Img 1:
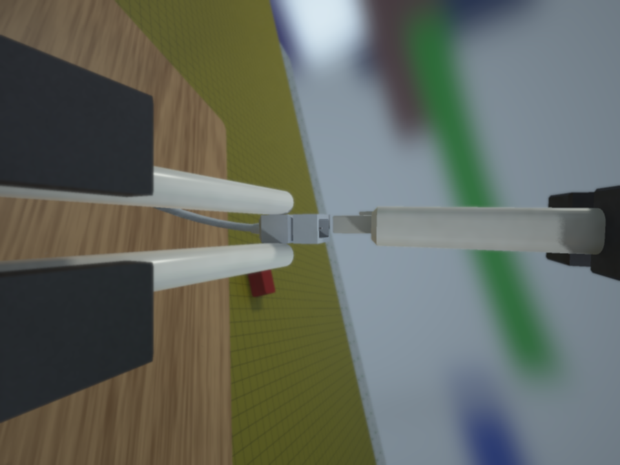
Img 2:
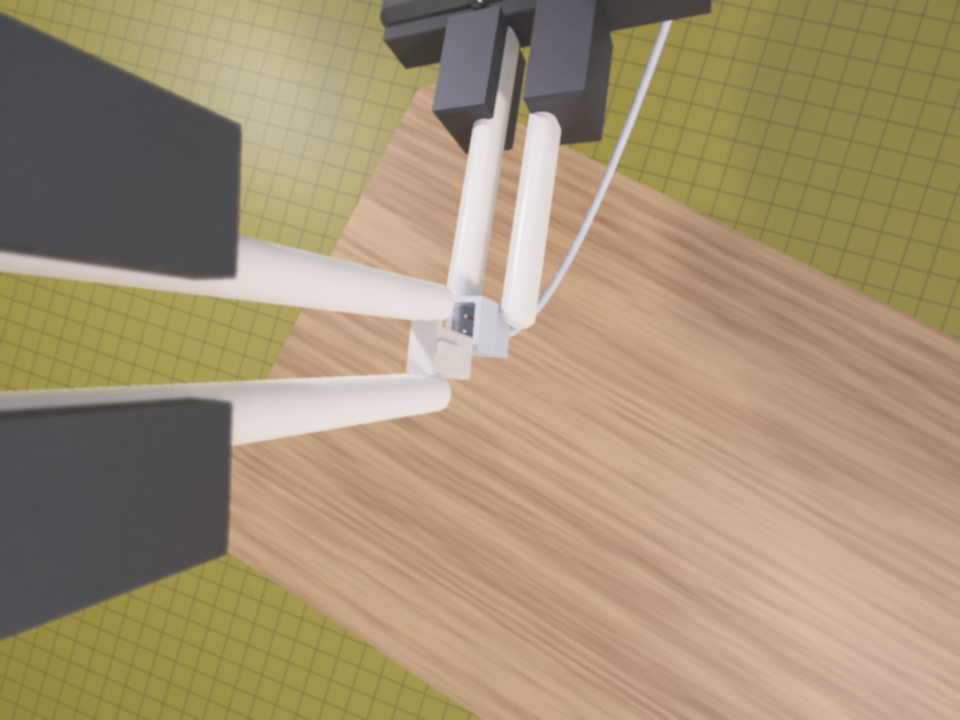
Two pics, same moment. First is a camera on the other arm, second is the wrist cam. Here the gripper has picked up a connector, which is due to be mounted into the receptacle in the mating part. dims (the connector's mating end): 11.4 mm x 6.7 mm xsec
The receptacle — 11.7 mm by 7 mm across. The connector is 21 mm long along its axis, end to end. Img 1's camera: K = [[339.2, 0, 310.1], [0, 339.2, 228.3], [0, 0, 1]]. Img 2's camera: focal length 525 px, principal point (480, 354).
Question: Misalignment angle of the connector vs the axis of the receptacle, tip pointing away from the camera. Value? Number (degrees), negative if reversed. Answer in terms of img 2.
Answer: -0.6
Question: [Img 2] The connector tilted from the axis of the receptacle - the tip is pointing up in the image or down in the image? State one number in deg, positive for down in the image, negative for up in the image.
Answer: +2.4
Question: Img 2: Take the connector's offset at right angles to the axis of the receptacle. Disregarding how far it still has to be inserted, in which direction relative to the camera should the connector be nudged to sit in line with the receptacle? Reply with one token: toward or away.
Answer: away
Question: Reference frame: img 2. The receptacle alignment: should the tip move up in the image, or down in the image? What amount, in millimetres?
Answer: up, 9.5 mm
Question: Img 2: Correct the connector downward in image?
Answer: No
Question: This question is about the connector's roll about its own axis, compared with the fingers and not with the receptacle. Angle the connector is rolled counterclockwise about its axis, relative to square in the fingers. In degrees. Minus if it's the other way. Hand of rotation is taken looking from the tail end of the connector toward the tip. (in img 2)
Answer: +0.2
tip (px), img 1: (337, 224)
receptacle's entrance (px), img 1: (324, 228)
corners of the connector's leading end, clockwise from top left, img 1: (332, 215), (341, 215), (341, 231), (332, 233)
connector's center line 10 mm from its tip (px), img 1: (362, 224)
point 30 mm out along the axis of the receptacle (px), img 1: (408, 228)
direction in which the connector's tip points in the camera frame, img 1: [-0.92, 0.00, 0.39]
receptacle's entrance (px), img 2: (462, 322)
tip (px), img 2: (460, 358)
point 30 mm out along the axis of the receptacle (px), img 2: (403, 303)
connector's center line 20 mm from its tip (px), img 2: (423, 347)
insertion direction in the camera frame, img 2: [0.41, 0.09, 0.91]
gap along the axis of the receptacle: 2.3 mm
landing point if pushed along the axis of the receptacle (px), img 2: (464, 359)
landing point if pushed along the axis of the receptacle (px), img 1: (331, 224)
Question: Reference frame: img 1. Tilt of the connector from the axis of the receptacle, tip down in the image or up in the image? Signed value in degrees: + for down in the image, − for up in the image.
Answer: -0.2
